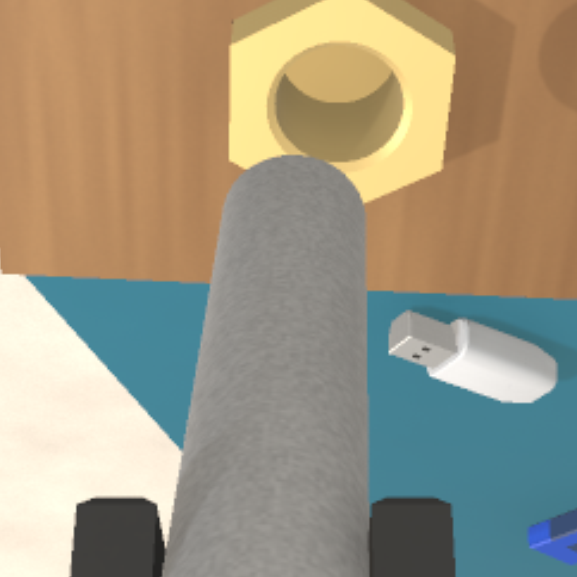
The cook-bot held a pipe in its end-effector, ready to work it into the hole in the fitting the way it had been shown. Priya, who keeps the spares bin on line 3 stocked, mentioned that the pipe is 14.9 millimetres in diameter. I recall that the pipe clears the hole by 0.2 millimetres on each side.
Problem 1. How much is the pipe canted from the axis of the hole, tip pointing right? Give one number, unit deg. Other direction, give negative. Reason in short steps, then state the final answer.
Tip at [294, 220]
50 mm back along its center line: [269, 536]
If it were straight, that would be at [283, 573]
The difference has a component of 12.8 px left
At about 13.25 px/mm, that's 12.8 / 13.25 = 1.0 mm
Its rear end leans asin(1.0 / 50) = 1° that way, so its tip points right
=> 1

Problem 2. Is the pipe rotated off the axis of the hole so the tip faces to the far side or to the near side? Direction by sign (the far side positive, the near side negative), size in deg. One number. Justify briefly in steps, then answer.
Tip at [294, 220]
50 mm back along its center line: [269, 536]
If it were straight, that would be at [283, 573]
The difference has a component of 35.8 px to the near side
At about 9.29 px/mm, that's 35.8 / 9.29 = 3.9 mm
Its rear end leans asin(3.9 / 50) = 4° that way, so its tip points to the far side
=> 4

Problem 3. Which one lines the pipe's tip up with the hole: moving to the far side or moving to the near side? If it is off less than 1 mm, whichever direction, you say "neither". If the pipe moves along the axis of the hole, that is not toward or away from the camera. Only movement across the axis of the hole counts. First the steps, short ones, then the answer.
Tip at [294, 220], hole at [339, 109]
Gap along the axis ≈ 24.7 mm
Pushed straight in, it lands at [297, 107]
Its miss has a component of 2.1 px to the near side
Scale that way ≈ 7.72 px/mm
Offset = 2.1 / 7.72 = 0.3 mm
=> neither

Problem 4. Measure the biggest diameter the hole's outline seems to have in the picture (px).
129

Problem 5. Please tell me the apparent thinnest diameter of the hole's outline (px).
116

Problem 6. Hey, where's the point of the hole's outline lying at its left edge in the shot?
[274, 109]

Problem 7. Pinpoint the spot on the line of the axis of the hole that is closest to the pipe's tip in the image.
[341, 223]
